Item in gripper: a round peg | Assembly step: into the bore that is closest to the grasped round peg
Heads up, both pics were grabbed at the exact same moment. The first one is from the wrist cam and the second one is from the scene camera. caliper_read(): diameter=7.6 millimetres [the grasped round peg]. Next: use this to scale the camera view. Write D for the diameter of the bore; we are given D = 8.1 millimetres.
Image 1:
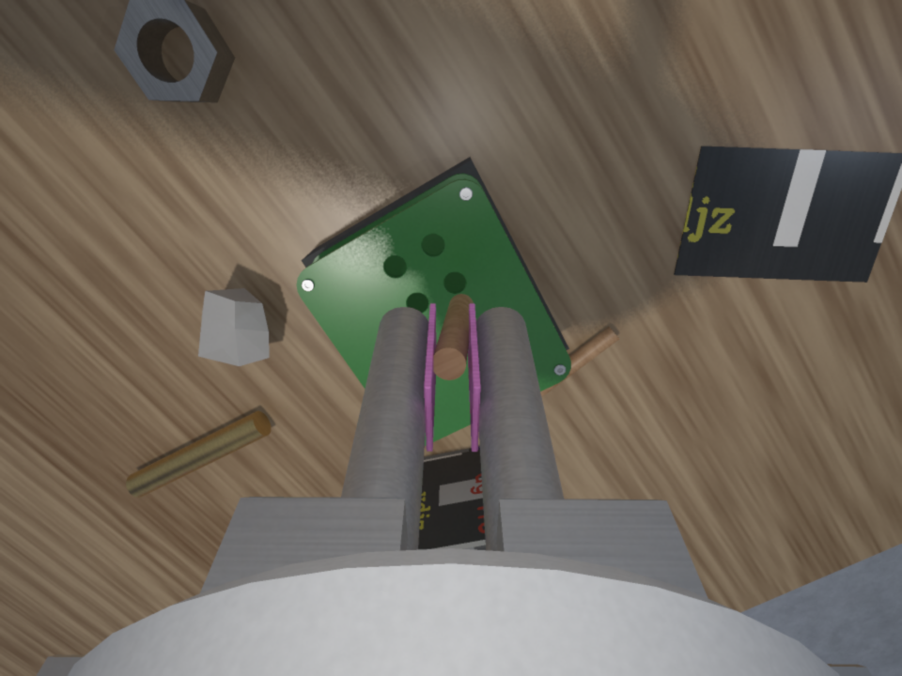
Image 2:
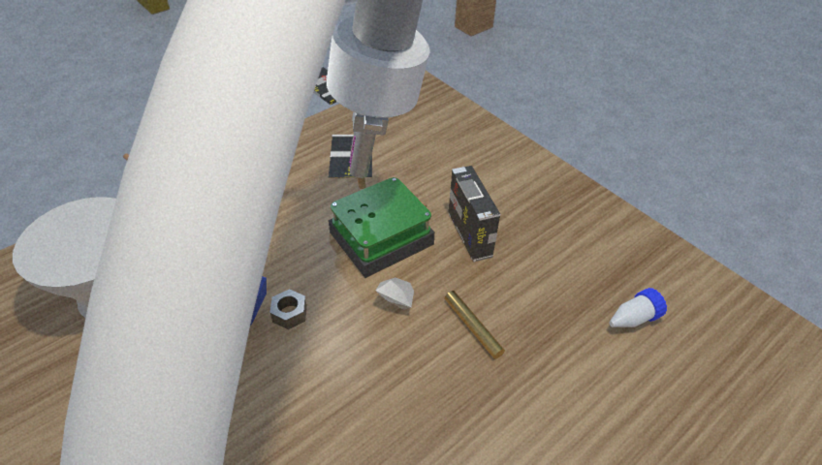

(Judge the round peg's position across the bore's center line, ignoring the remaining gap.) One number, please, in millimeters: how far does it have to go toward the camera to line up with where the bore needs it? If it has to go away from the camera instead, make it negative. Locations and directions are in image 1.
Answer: -0.7 mm
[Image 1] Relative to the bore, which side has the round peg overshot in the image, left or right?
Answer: Right
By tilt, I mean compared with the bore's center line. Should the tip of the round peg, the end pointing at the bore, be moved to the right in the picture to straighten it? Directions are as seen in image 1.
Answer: No
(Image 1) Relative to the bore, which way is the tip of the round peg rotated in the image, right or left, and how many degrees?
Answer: Right, 4 degrees
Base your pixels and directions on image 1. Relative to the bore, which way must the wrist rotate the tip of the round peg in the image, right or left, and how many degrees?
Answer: Left, 4 degrees
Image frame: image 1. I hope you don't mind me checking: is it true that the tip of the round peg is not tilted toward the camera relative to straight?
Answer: Yes
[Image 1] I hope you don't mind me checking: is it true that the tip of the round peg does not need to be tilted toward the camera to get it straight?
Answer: No
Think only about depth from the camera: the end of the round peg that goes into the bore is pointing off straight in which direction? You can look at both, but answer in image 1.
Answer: Away from the camera
